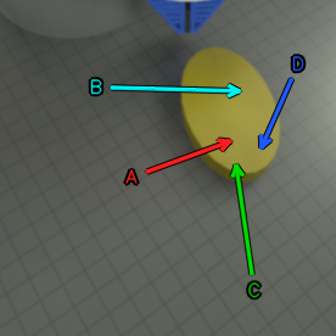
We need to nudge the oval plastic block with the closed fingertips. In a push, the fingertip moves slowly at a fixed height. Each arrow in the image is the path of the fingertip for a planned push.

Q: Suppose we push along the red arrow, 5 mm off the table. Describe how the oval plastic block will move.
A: It slides, and turns counterclockwise by about 30° (seen from above).
